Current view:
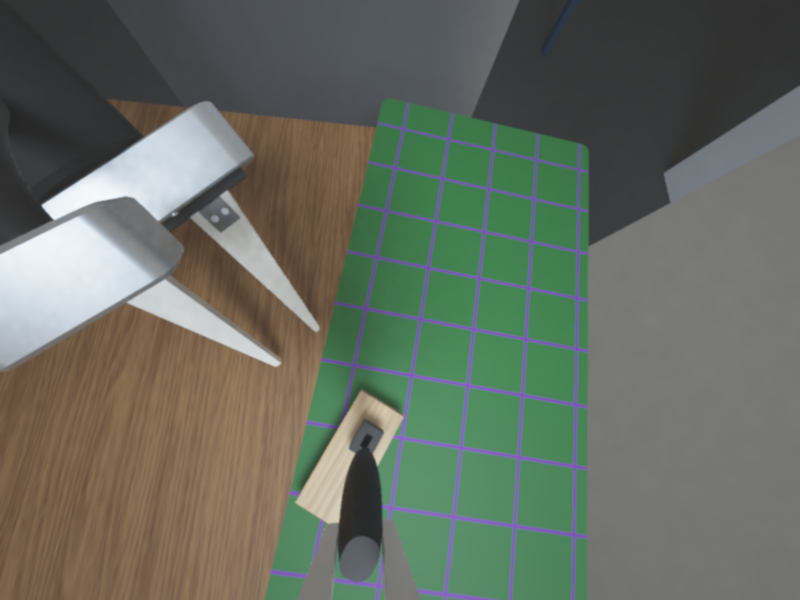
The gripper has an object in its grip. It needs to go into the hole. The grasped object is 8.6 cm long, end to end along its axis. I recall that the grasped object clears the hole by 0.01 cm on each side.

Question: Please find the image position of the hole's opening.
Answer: (366, 441)
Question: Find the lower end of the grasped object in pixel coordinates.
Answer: (362, 453)
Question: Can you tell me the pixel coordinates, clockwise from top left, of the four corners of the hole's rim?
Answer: (366, 433), (373, 437), (366, 449), (359, 445)
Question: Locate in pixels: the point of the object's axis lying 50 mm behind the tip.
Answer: (361, 499)
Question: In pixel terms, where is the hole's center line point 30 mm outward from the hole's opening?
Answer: (365, 453)
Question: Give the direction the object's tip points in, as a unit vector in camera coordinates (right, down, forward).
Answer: [-0.11, 0.09, 0.99]
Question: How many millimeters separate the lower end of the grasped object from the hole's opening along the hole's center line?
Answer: Unclear at this size: about 21 to 46 mm. A closer look would help.
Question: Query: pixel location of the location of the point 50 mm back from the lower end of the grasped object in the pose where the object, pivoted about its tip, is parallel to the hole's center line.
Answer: (360, 485)
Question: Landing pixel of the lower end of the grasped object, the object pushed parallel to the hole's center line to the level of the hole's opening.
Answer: (363, 442)
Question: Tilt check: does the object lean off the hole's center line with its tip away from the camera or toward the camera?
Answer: Toward
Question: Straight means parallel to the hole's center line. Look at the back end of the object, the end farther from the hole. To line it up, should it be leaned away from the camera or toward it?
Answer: Toward it
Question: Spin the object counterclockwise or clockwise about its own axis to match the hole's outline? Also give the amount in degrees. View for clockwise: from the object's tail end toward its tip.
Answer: Clockwise, 2 degrees
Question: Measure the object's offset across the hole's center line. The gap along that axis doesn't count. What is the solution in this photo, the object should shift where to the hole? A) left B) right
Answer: B
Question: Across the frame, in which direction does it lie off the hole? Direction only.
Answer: left
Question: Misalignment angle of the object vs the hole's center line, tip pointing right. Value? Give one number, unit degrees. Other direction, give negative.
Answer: -1
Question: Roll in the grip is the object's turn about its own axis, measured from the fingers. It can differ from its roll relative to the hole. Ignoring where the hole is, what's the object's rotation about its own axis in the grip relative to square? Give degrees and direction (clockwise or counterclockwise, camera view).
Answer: 28° clockwise
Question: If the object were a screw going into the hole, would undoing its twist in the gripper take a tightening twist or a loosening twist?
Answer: It would take a loosening twist of 28 degrees.
